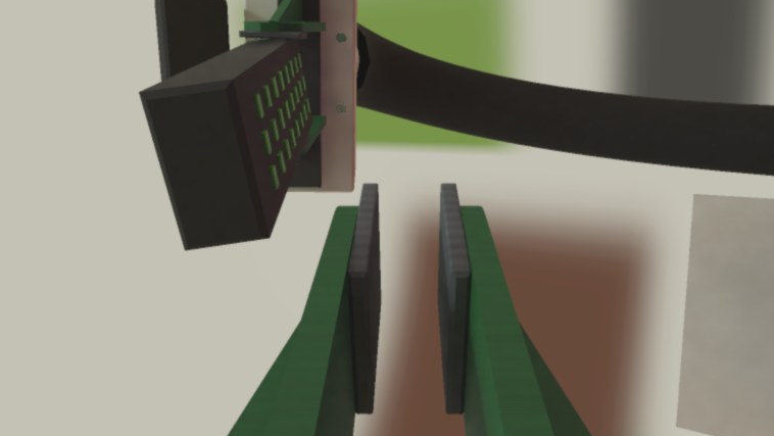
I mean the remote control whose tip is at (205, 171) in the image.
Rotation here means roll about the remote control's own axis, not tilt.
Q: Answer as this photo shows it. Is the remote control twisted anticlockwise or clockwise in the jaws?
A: Anticlockwise
